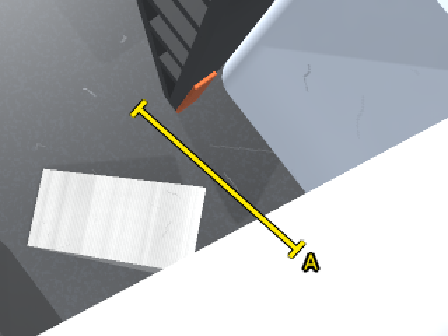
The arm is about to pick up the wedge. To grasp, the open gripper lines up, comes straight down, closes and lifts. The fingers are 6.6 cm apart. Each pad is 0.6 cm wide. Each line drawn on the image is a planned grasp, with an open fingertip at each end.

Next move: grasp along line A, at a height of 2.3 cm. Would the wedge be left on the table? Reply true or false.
true
